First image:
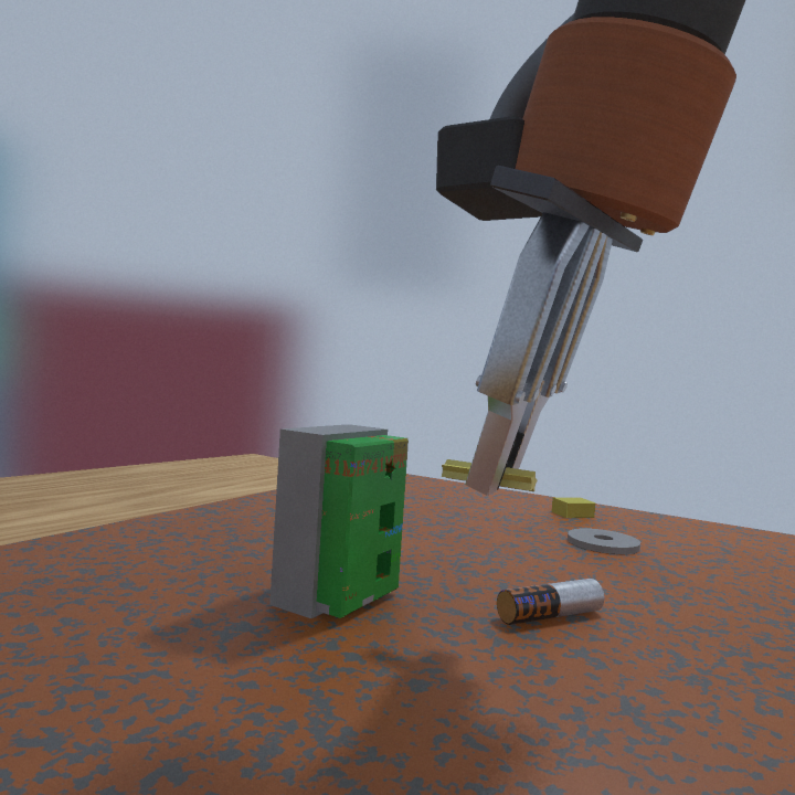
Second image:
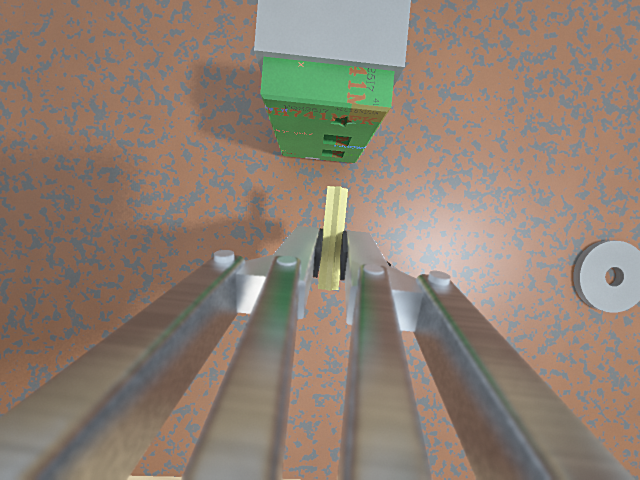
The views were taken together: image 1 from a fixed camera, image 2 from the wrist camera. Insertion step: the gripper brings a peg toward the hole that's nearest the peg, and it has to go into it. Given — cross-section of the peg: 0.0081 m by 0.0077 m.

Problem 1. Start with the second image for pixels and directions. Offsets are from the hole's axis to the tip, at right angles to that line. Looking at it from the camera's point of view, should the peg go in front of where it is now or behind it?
behind
